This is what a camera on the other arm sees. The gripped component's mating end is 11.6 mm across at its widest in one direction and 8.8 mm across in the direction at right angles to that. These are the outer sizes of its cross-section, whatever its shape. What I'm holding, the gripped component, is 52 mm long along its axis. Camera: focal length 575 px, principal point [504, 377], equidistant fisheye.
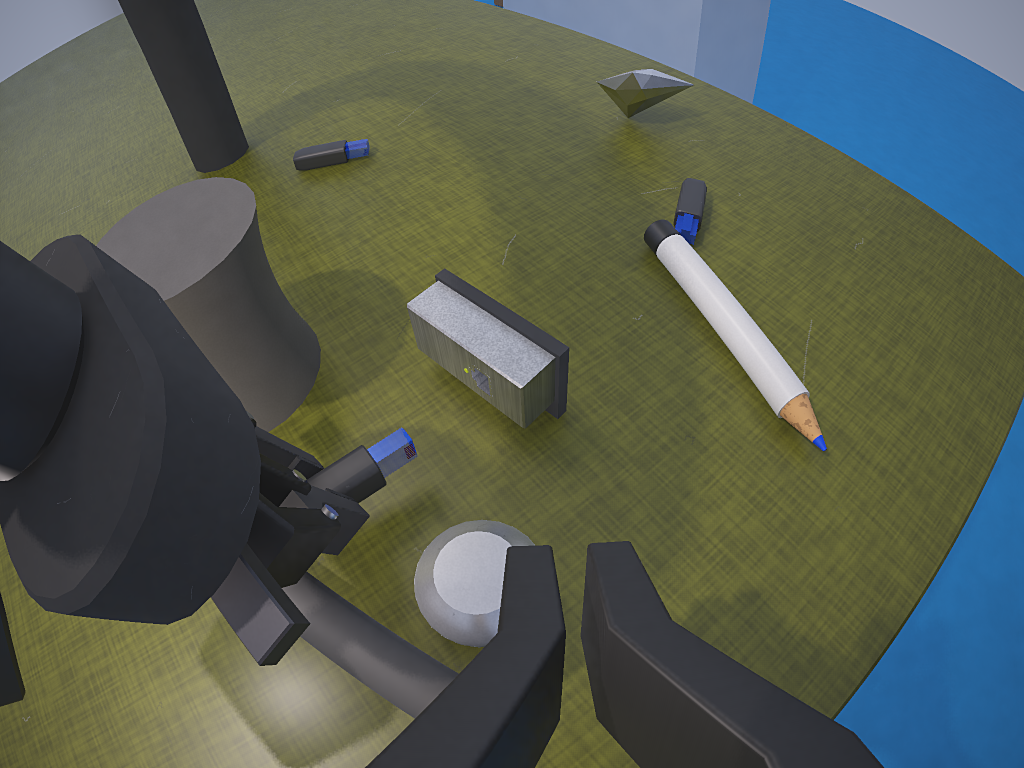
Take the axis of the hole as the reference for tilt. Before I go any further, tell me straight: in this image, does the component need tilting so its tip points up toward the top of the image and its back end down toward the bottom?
Yes
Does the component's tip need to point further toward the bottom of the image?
No
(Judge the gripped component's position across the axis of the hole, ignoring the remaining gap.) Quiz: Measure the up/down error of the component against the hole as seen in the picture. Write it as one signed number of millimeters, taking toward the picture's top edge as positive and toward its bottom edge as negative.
+1 mm
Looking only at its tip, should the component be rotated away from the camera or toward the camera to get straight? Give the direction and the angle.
Away from the camera, 4°
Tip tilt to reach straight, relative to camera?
4° away from the camera.
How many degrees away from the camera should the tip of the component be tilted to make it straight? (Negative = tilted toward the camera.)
4°
